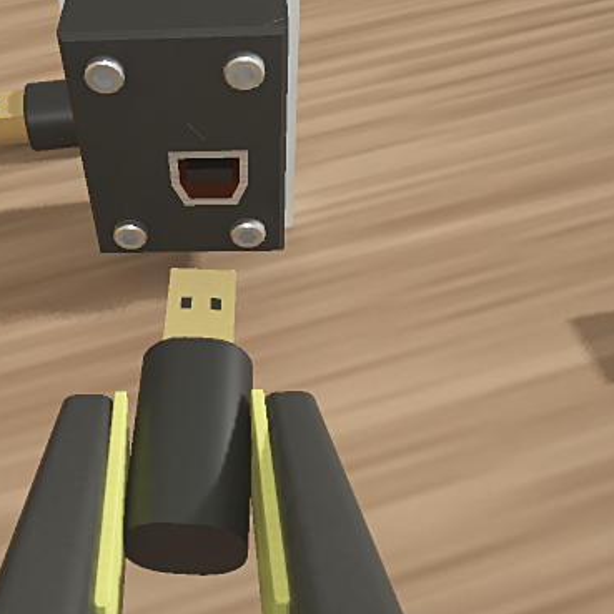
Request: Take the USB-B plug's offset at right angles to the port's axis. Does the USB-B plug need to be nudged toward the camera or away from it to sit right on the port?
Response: Toward it
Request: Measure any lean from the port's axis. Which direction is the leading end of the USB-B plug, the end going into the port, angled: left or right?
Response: right
